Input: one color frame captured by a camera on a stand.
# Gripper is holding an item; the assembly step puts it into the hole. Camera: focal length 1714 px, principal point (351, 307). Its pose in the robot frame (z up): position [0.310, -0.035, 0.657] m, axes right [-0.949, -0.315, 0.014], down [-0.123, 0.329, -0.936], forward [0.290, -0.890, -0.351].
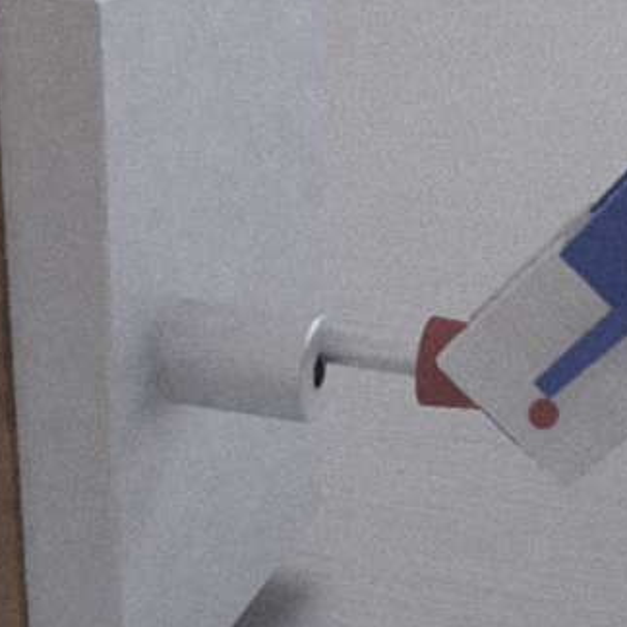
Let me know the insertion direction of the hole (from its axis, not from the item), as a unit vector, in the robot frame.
[1.00, 0.00, 0.00]
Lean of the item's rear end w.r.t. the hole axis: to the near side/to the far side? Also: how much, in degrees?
1.1° to the near side
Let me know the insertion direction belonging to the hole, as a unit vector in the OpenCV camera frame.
[-0.95, -0.12, 0.29]
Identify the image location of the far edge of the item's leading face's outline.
(331, 346)
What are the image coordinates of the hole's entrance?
(319, 369)
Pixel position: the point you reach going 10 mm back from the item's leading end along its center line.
(394, 355)
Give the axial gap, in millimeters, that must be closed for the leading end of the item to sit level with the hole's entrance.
0.2 mm
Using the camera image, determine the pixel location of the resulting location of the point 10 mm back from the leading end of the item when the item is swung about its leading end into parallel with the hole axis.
(395, 355)
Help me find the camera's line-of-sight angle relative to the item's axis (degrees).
71.3
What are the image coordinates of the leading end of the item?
(325, 345)
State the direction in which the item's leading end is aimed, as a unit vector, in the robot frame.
[1.00, -0.02, 0.00]
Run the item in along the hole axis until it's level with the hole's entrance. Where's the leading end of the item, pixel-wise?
(324, 345)
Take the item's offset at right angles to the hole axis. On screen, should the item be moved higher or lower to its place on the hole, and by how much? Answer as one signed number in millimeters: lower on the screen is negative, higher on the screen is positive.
-3.4 mm
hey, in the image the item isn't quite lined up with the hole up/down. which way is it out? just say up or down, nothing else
up
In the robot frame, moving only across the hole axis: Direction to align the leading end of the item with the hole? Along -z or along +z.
-z
